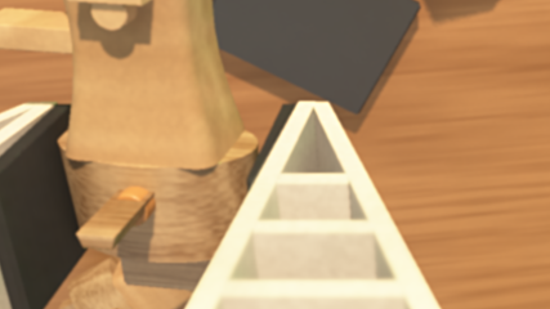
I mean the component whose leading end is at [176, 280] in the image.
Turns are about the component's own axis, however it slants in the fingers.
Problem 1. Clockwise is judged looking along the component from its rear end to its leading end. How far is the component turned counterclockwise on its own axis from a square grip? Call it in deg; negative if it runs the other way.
-5
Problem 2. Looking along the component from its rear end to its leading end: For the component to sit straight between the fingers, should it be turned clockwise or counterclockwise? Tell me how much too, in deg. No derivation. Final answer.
Counterclockwise, 5°
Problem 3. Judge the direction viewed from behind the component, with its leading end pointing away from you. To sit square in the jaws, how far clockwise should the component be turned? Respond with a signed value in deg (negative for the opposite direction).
-5
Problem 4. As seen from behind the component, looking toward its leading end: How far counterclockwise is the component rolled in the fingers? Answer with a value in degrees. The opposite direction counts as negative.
-5
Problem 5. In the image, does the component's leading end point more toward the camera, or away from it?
Away
